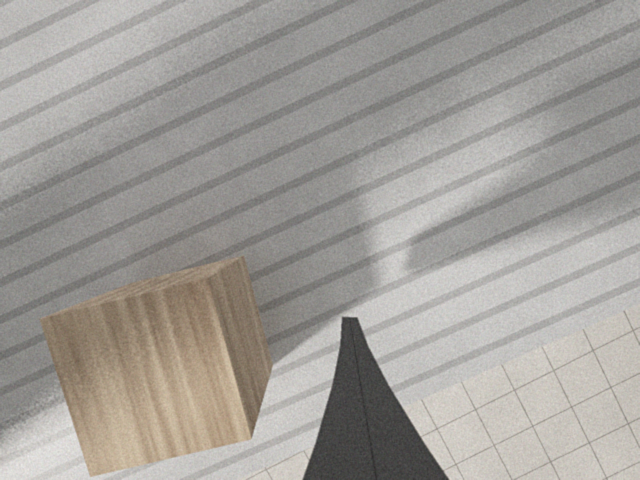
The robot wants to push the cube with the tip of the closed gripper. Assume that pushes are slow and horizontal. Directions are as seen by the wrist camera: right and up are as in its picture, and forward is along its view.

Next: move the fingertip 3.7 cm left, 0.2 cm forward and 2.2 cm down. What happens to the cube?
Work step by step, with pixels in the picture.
The push goes from [348, 330] to [231, 397].
In the picture, it goes mostly left.
The center of mass is at [180, 347]. Projected to the push's height, it's at [173, 353].
The push's line passes below the center of mass.
Pushing left, below the center of mass, turns it clockwise.
Answer: It slides, and turns clockwise by about 25° (seen from above).
